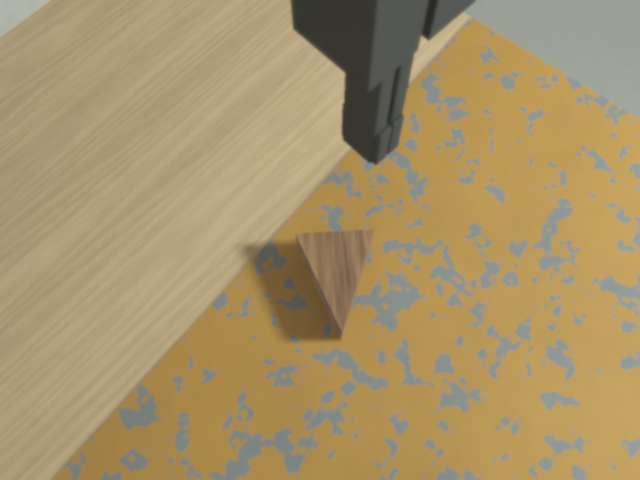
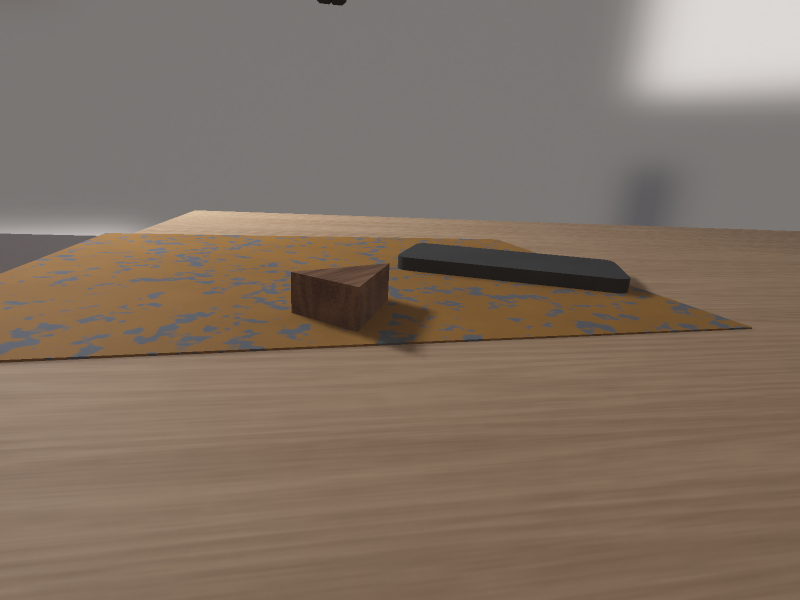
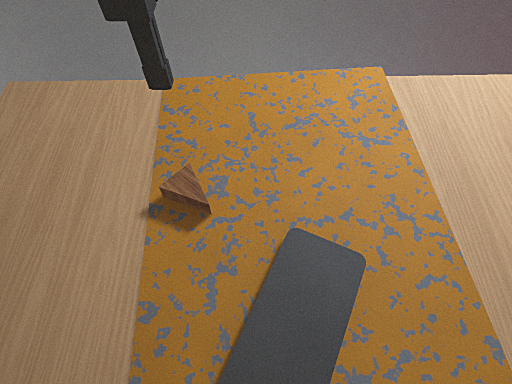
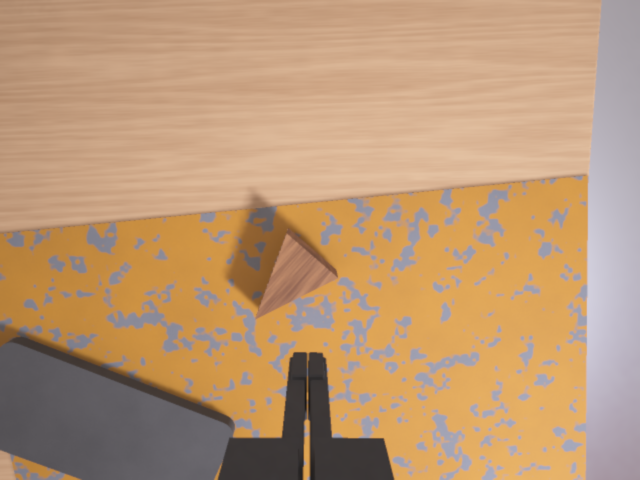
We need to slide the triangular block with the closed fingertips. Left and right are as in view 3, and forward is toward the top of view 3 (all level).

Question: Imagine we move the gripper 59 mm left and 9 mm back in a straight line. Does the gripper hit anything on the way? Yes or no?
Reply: No
